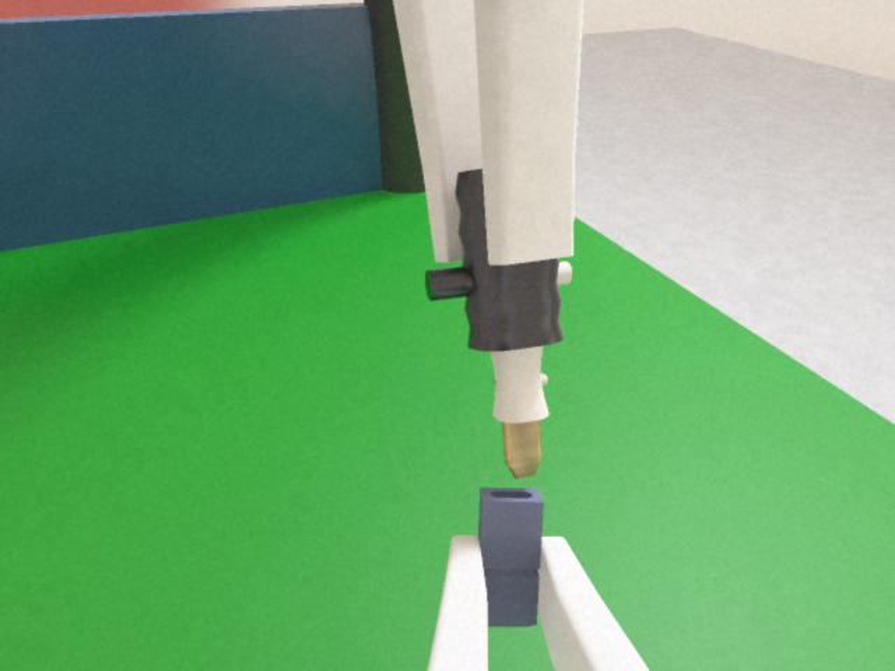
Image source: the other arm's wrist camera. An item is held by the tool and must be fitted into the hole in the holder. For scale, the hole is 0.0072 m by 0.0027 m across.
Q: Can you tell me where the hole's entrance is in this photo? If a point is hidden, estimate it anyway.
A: [511, 494]
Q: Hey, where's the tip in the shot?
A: [524, 476]
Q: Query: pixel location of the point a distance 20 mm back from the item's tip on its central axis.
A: [516, 364]
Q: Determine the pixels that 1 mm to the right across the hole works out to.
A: 5.9
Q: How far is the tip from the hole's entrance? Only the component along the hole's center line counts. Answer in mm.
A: 3 mm
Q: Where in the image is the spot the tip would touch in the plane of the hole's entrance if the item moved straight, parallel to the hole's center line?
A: [523, 489]
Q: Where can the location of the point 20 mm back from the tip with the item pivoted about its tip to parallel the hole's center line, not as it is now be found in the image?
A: [530, 363]
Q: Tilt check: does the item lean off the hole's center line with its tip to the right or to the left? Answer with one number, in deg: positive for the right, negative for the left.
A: 7
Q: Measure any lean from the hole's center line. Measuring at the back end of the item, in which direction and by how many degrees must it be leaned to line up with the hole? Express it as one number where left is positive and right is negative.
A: -7°
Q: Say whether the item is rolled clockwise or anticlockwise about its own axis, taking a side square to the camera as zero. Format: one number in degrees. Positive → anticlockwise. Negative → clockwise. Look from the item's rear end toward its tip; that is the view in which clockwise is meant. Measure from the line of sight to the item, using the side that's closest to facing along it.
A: 19
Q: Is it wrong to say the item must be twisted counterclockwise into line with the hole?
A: Yes
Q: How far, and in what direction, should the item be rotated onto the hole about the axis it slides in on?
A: 12 degrees clockwise
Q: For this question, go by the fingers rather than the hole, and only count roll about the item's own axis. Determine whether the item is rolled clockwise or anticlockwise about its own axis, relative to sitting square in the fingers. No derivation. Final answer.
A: Clockwise
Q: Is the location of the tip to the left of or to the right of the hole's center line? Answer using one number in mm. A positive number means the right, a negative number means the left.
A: 2
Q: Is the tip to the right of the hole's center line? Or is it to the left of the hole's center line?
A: Right
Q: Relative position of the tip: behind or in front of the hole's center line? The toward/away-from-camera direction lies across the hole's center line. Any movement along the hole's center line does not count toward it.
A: Behind
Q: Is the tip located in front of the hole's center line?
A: No
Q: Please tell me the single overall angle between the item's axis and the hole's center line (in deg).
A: 7
